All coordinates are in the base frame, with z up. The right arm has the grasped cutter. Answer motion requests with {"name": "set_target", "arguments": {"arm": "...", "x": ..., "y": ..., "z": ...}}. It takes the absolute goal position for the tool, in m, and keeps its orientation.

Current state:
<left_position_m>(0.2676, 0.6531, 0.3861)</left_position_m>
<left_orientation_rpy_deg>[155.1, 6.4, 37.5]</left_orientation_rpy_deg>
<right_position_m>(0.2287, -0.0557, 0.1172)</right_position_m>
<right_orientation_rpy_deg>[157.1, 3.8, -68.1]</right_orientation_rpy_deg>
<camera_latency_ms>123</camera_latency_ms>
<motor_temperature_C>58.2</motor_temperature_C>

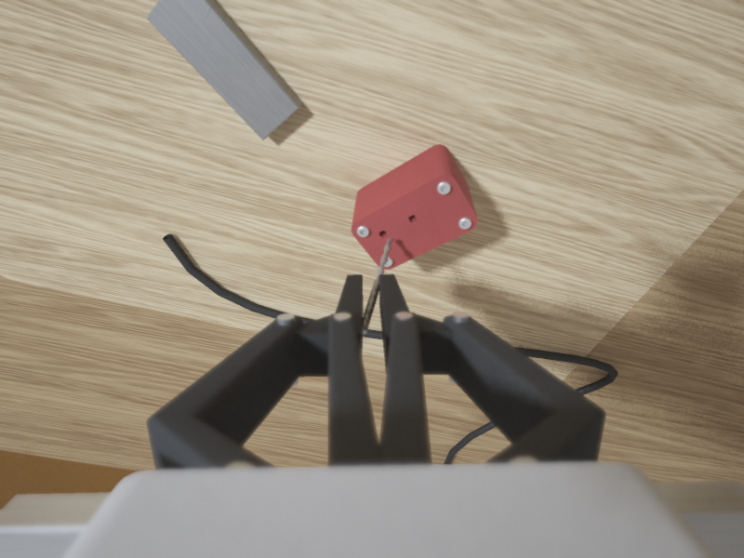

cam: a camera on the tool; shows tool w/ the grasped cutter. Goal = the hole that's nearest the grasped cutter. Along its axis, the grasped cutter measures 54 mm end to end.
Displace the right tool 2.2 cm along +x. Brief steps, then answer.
Now at (0.2287, -0.0557, 0.1172)
Move by (0.0220, 0.0000, 0.0000)
x: 0.2287 + 0.0220 = 0.2507
y: -0.0557 + 0.0000 = -0.0557
z: 0.1172 + 0.0000 = 0.1172
Final answer: {"name": "set_target", "arguments": {"arm": "right", "x": 0.2507, "y": -0.0557, "z": 0.1172}}
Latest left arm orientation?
[155.1, 6.4, 37.5]
